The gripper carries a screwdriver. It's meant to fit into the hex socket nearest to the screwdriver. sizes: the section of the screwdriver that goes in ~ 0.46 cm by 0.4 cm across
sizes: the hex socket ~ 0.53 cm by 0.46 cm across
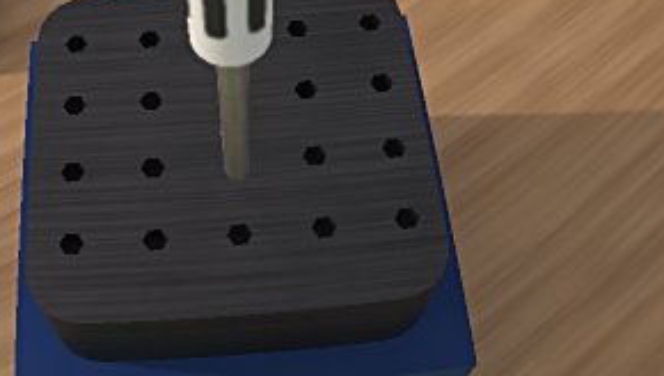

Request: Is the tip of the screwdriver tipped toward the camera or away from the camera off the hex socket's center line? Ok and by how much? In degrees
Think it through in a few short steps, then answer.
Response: If it were straight, the screwdriver would be seen about 27° from end-on
It's seen about 27° from end-on
Its top leans 27 - 27 = 0°
So: 0°
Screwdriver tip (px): (237, 170)
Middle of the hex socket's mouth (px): (239, 234)
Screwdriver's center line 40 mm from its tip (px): (231, 42)
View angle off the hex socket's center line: 23°
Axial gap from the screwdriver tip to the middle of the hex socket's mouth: 29.5 mm
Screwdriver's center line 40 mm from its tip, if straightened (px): (231, 42)
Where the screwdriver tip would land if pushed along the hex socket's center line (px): (239, 235)
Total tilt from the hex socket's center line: 0°
